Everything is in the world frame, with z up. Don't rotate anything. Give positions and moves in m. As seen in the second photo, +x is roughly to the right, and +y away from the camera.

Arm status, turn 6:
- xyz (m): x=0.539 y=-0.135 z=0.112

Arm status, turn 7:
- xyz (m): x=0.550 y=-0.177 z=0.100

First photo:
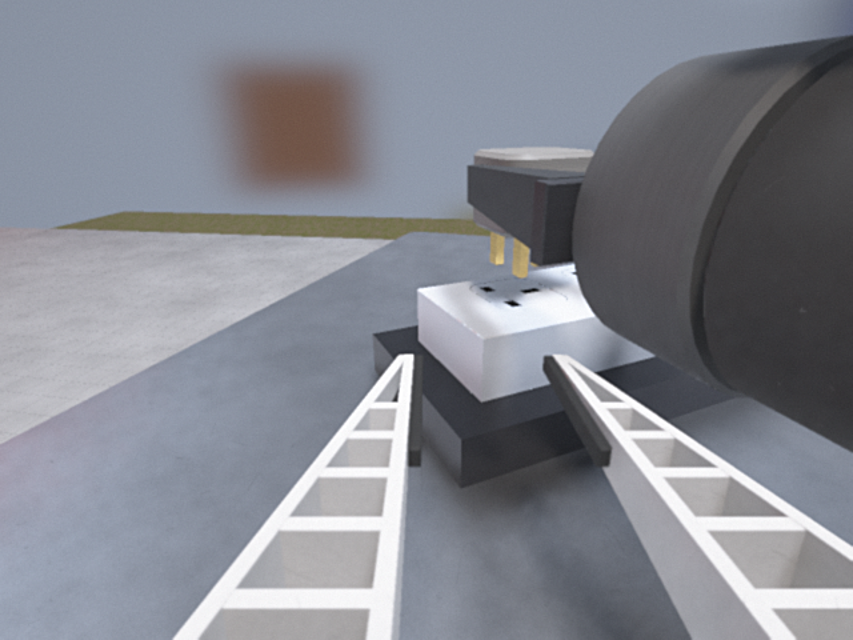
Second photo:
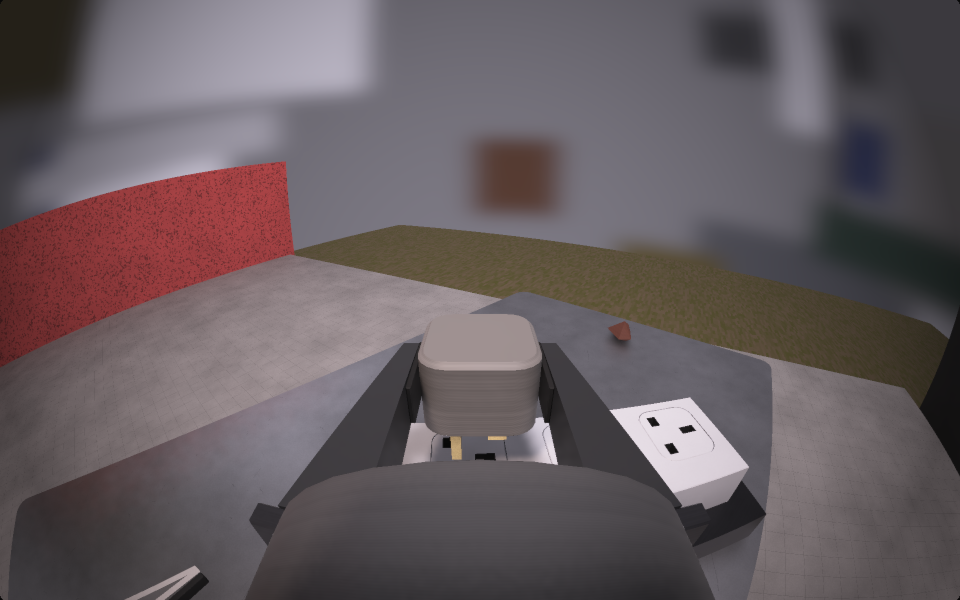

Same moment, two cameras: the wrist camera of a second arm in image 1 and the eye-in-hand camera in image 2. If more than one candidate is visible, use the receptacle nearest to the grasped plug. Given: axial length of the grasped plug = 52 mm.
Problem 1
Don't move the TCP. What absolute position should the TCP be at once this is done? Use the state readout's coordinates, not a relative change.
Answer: x=0.550 y=-0.177 z=0.100
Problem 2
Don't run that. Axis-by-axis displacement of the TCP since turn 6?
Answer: x=0.011 y=-0.042 z=-0.012
